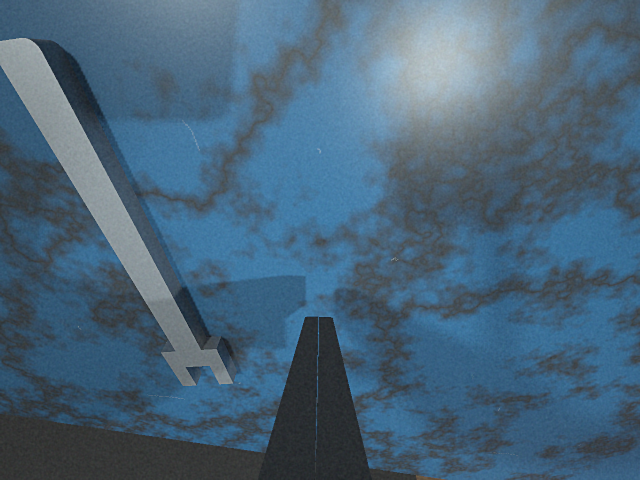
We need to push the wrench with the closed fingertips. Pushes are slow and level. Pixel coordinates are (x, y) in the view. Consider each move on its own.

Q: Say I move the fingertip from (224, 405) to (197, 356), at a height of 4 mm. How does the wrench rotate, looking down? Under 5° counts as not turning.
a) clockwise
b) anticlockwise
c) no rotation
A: c

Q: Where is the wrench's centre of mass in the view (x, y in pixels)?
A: (157, 282)

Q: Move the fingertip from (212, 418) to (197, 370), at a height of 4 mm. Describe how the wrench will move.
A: It slides along with almost no turn.

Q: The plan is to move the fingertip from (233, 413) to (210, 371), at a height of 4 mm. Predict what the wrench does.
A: It slides along with almost no turn.
